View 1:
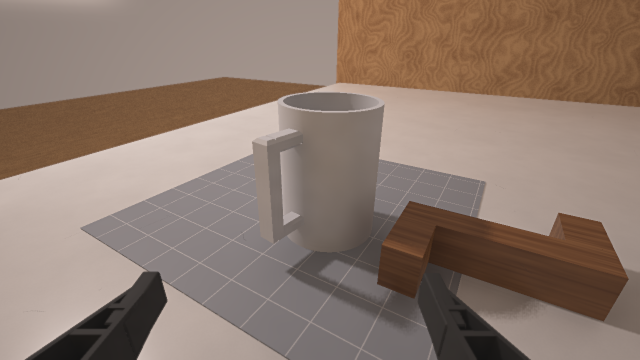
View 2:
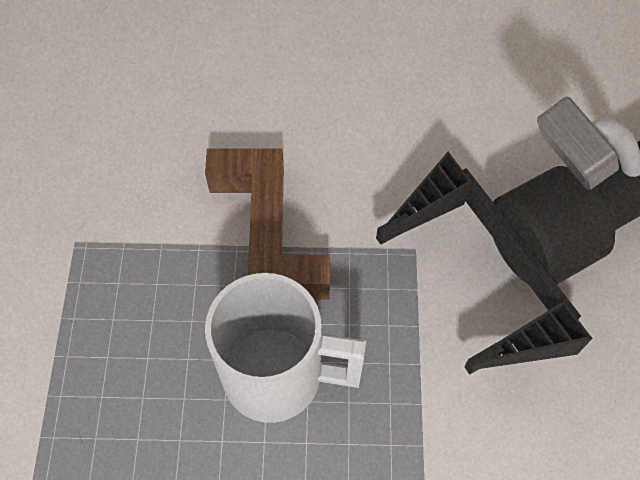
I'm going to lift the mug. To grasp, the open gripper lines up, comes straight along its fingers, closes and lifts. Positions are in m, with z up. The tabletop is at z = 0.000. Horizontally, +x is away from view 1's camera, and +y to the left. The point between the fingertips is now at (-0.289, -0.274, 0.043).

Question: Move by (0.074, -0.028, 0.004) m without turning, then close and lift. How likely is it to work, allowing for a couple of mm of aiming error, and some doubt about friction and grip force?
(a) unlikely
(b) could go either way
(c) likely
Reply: a

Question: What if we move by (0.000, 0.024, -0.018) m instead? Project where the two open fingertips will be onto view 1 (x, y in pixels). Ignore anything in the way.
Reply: (117, 317) and (358, 318)

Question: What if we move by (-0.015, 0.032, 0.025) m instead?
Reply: (28, 262) and (346, 263)
